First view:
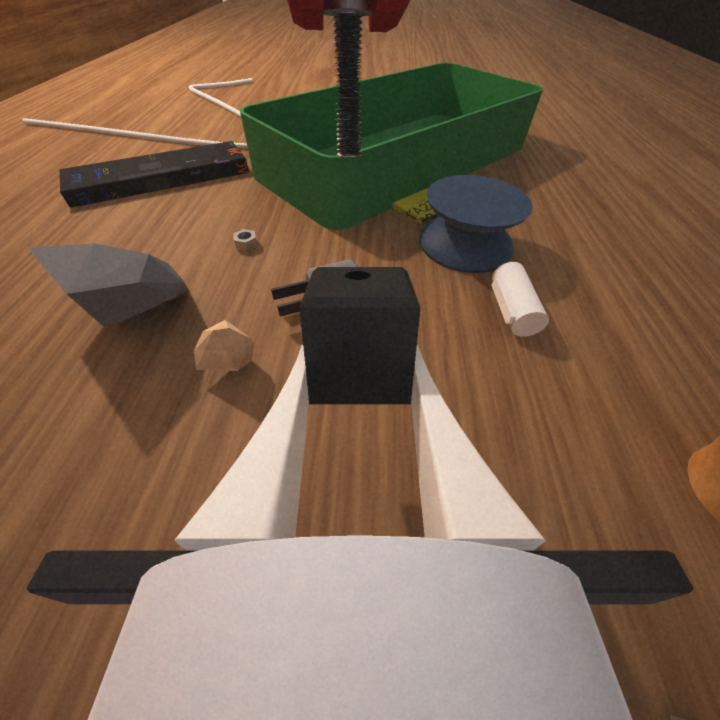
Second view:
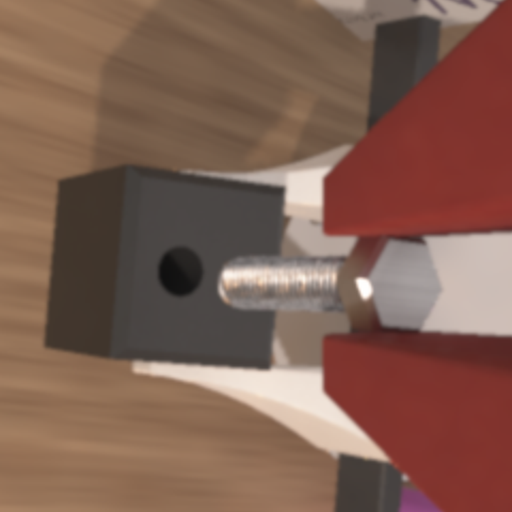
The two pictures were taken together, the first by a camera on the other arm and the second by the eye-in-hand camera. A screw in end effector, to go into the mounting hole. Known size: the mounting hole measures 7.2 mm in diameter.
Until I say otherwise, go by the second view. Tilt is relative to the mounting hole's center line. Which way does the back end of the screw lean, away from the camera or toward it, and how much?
Away from the camera, 6 degrees.
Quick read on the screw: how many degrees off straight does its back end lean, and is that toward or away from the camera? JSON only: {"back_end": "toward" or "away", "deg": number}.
{"back_end": "away", "deg": 6}
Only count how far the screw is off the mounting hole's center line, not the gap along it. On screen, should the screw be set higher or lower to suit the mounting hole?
higher
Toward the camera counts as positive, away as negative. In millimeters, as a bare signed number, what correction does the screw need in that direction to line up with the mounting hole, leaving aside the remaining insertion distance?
-5.7
